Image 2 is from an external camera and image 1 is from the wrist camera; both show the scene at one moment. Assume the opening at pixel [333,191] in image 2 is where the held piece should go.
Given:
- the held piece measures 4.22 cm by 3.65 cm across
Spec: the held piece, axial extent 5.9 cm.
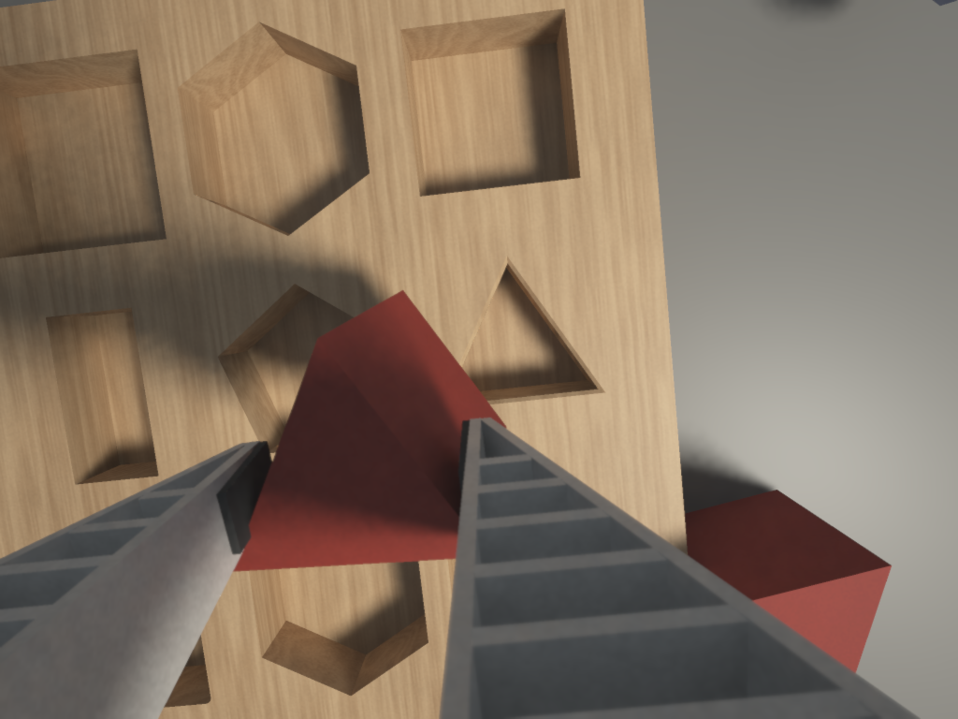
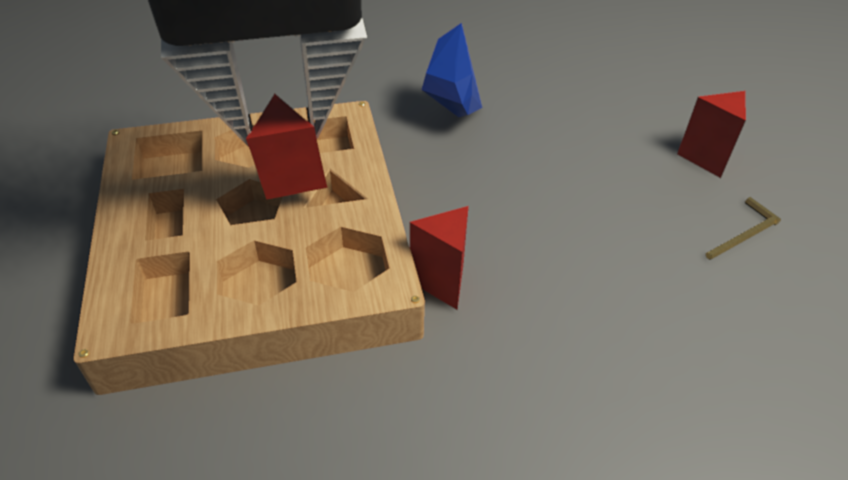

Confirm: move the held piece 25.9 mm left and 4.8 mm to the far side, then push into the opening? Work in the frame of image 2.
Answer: No. That move goes the wrong way. Swing the held piece's back end 4 degrees right and 8 degrees to the far side, pivoting on its leading end. Shift the held piece 25.9 mm right and 4.8 mm to the far side. Then guide it straight in.
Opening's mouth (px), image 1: (516, 353)
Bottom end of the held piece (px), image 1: (417, 387)
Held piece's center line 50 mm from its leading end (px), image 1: (361, 469)
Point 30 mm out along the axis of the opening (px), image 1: (521, 364)
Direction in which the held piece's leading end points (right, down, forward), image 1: [0.09, -0.23, 0.97]
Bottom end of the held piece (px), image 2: (295, 180)
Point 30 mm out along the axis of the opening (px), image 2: (330, 158)
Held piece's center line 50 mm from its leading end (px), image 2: (281, 129)
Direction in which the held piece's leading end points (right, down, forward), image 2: [0.03, 0.58, 0.81]
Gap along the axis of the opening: 18.2 mm
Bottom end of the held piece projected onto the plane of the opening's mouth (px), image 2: (298, 199)
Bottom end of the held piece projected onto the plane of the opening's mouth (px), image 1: (425, 378)
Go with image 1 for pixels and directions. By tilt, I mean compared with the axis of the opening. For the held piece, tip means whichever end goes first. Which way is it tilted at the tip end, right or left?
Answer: right
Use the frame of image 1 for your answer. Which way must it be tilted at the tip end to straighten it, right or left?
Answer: left
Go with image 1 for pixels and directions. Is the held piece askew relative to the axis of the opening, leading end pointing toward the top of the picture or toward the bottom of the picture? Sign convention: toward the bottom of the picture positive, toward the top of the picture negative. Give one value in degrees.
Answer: -8
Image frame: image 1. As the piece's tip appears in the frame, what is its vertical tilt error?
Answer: Tip tilted up
